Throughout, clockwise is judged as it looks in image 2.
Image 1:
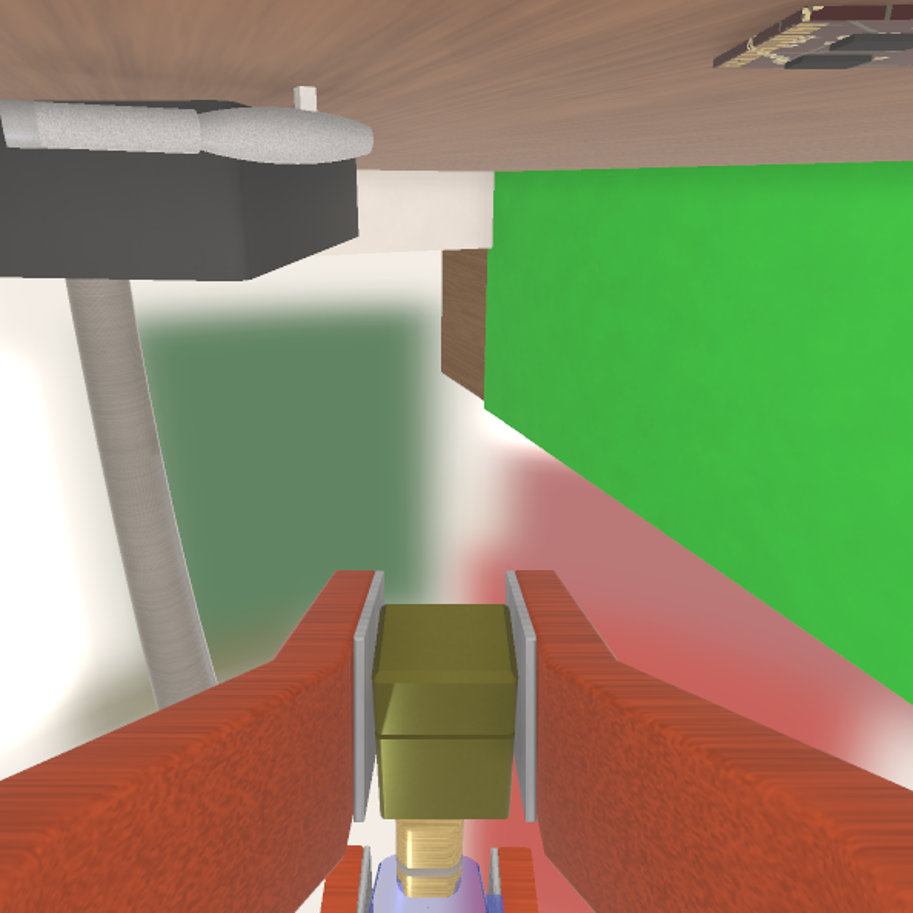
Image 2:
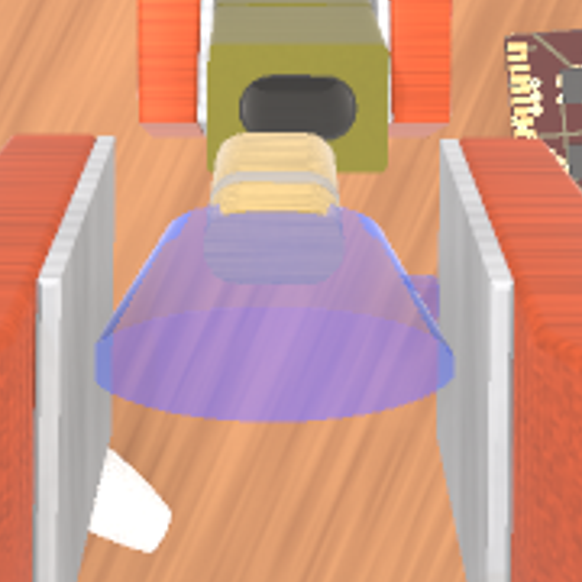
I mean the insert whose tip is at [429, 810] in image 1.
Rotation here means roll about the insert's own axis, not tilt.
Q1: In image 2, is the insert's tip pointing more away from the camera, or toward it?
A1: Away
